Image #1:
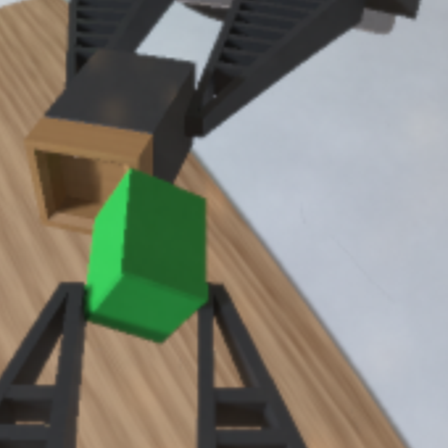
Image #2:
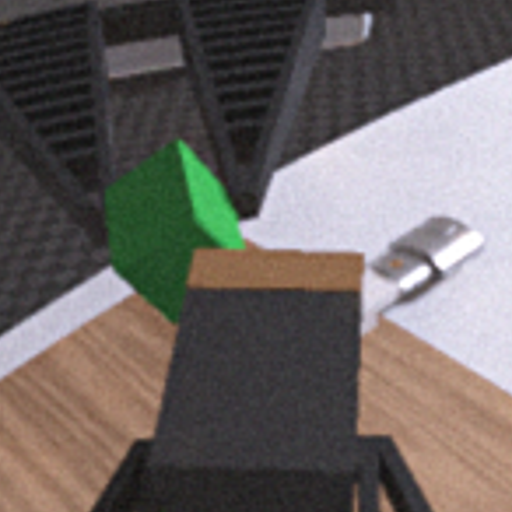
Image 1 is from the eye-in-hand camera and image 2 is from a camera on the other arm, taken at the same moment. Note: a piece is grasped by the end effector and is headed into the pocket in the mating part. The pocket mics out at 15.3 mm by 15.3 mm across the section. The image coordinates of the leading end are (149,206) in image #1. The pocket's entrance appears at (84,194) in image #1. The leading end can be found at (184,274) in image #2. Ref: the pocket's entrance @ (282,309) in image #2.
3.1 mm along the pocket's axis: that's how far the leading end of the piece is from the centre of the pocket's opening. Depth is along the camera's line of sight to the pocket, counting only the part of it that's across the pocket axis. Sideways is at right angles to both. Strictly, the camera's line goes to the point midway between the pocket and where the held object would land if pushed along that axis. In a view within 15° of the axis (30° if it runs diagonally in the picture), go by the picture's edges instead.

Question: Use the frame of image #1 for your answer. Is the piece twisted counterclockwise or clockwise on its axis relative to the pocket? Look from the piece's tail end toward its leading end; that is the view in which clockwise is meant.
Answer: Clockwise
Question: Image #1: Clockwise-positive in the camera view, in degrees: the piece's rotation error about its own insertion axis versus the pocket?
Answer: 30°
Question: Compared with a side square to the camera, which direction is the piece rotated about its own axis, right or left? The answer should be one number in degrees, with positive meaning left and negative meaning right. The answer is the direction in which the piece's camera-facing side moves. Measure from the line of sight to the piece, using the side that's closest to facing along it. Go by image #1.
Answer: -25
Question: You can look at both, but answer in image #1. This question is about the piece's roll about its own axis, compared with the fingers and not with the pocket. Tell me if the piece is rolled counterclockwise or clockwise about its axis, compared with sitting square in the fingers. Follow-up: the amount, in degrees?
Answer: Clockwise, 30 degrees
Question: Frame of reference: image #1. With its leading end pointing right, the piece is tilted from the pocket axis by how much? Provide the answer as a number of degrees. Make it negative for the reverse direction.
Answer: -16
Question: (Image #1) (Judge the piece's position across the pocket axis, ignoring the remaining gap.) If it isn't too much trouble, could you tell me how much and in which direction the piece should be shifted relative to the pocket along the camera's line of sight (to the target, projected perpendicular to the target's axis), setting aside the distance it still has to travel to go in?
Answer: 8.9 mm away from the camera
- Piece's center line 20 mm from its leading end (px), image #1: (143,301)
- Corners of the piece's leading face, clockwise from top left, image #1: (132,168), (202,196), (164,240), (99,216)
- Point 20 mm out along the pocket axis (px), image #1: (37,273)
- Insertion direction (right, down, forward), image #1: [0.30, -0.80, 0.52]
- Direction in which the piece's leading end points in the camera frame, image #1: [0.01, -0.87, 0.50]
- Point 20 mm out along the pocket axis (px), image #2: (294,219)
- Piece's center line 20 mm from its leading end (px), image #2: (169,197)
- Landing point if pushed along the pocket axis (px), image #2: (180,289)
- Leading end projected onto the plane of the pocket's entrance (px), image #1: (155,194)
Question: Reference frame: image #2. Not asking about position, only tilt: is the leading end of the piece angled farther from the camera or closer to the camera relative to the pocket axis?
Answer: Closer
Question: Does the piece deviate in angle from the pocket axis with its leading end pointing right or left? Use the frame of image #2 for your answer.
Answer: Right
